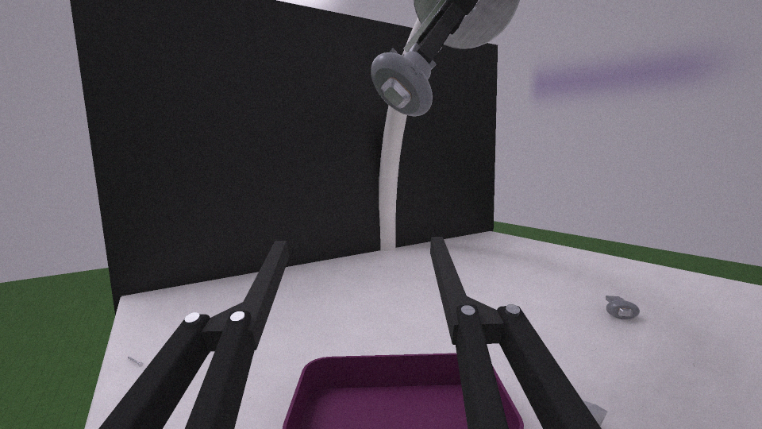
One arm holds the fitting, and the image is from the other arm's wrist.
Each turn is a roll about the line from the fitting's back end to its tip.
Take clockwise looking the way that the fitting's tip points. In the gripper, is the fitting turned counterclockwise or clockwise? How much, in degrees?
3 deg counterclockwise
